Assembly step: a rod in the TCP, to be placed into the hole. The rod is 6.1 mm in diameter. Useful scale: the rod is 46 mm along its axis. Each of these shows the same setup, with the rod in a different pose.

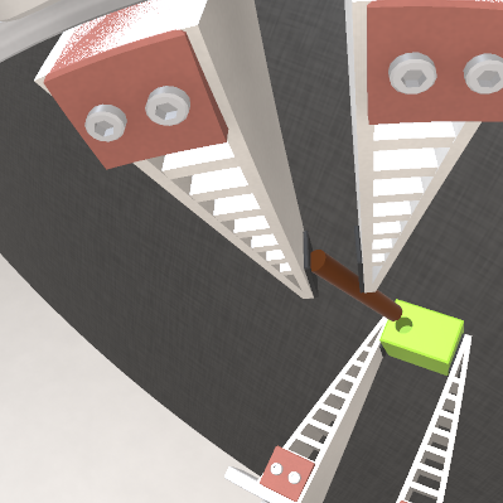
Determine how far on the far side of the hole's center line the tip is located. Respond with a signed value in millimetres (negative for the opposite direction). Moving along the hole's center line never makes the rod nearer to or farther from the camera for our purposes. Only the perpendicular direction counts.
-5
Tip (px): [394, 312]
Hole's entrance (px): [403, 325]

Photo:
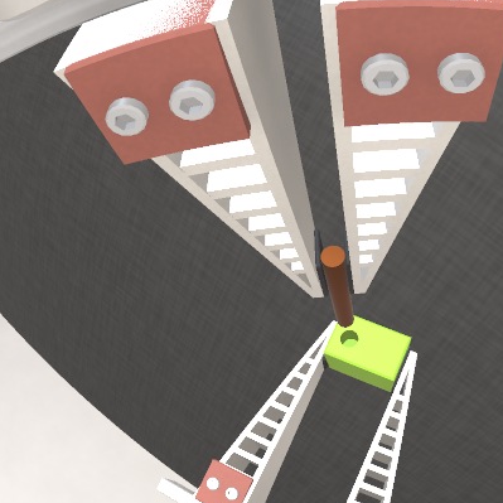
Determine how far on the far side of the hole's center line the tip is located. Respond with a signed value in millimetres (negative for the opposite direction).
0
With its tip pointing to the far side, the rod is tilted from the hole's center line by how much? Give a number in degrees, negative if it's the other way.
0
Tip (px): [345, 319]
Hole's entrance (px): [349, 338]

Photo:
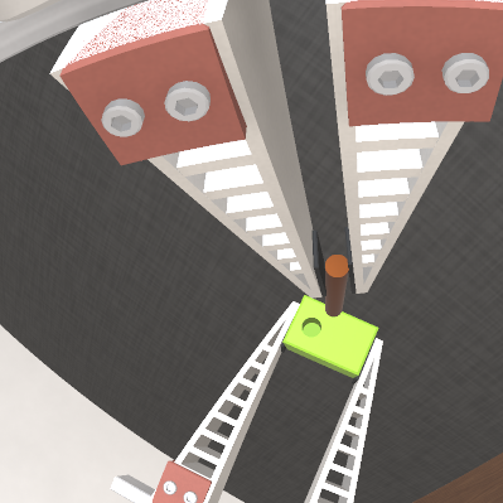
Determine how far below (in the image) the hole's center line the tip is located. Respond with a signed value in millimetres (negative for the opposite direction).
-6
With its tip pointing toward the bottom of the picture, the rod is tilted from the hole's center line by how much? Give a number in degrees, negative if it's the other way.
2
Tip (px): [333, 308]
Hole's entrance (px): [311, 327]

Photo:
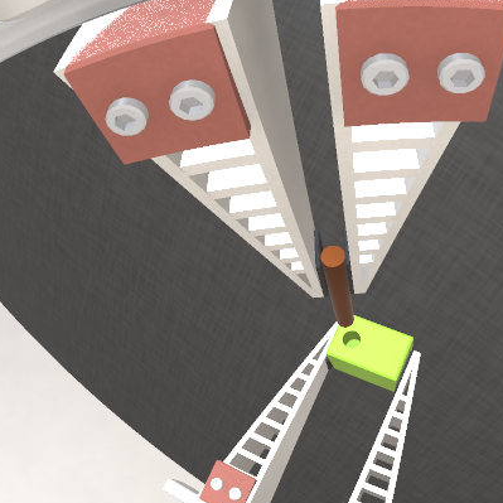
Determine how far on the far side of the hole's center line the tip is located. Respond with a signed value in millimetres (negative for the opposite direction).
0
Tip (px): [345, 319]
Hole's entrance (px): [351, 339]

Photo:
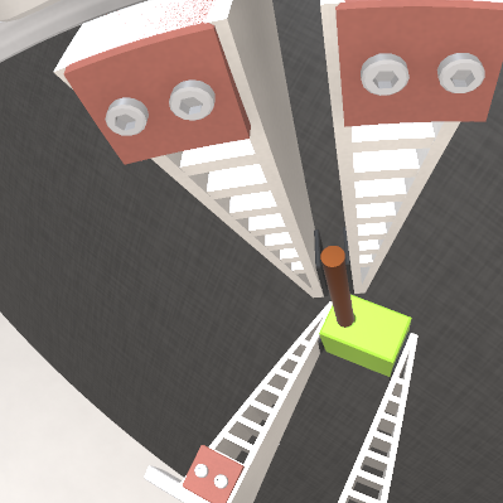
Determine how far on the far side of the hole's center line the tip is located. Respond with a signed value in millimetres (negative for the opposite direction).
-5
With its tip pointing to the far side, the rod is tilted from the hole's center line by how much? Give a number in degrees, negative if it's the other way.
0
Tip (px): [345, 319]
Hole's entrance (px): [346, 318]

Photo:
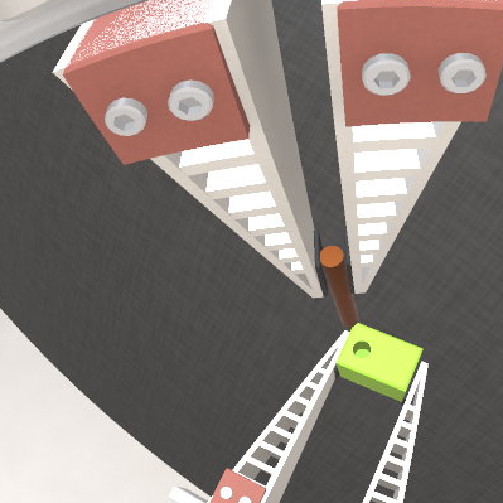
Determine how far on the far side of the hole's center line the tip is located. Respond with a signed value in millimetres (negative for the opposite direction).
4
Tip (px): [349, 319]
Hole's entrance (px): [361, 349]

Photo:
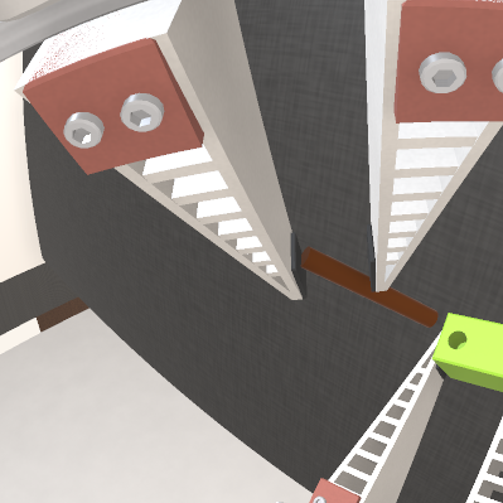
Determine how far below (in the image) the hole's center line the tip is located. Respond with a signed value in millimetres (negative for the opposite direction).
2
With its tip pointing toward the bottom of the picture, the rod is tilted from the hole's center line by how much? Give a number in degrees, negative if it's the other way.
6
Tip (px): [431, 318]
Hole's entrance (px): [457, 340]

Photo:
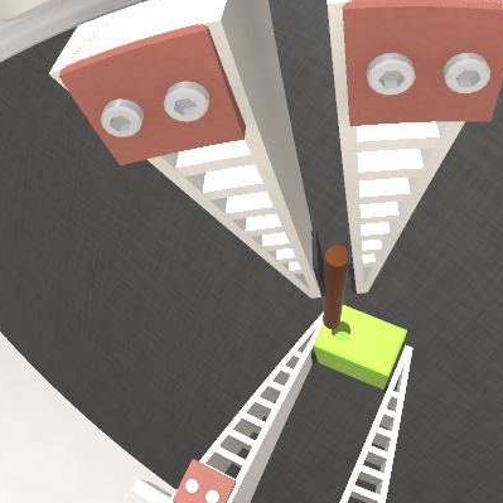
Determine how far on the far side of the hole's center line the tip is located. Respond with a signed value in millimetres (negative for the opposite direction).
0
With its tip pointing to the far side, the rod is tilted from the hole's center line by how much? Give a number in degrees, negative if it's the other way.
0
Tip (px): [331, 320]
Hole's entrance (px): [341, 330]
